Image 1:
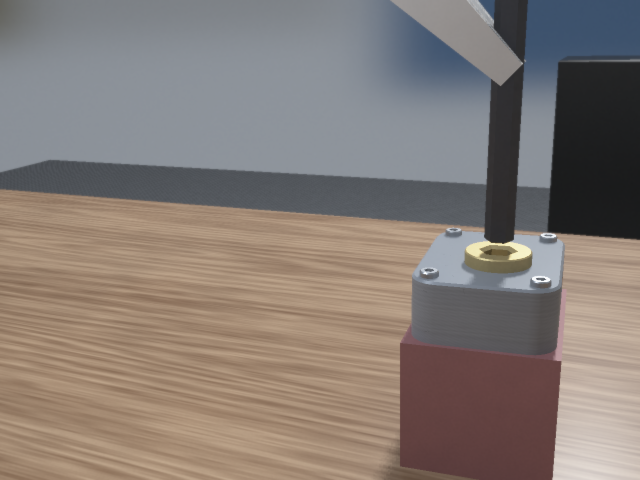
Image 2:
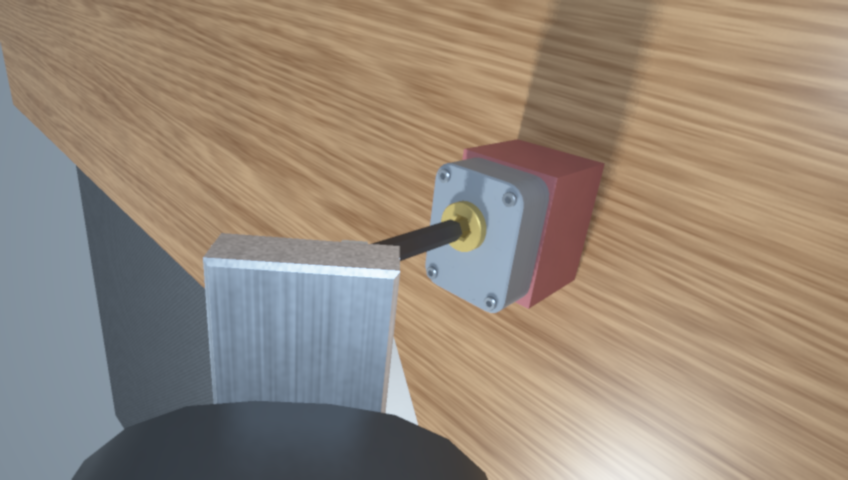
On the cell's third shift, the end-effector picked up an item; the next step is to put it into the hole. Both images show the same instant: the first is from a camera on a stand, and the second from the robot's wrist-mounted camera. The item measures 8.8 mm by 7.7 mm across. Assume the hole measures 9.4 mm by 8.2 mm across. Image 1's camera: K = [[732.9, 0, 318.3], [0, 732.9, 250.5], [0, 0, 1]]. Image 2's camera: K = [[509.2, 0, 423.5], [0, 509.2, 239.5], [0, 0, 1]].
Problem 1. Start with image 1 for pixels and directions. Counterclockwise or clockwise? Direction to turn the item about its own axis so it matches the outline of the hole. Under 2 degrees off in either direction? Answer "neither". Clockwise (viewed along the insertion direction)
neither
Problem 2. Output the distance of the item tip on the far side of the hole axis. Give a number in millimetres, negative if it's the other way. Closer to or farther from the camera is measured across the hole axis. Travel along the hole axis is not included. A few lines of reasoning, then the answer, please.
Image 1: leading end at (498, 240), hole at (498, 250)
Image 2: leading end at (454, 229), hole at (459, 227)
Let g be the gap along the axis, d the offset away from image 1's camera, and s the offset to the right in image 1
s ≈ 0.0 mm
In image 1 it looks 3.0 mm out along the axis: 0.95 g + 0.3 d = 3.0
In image 2 it looks 0.1 mm across the axis (down is positive): 0.87 d - 0.49 s = 0.1
Solving: g = 3.1 mm, d = 0.1 mm
Answer: 0.1
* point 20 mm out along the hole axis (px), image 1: (501, 185)
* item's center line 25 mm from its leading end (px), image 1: (503, 158)
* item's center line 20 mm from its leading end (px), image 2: (419, 241)
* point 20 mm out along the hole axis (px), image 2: (425, 239)
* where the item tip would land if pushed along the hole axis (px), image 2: (459, 227)
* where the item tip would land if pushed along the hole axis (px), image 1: (498, 250)
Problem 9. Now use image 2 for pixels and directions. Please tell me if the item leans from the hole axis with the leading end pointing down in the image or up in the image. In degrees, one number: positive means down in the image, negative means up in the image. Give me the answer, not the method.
1
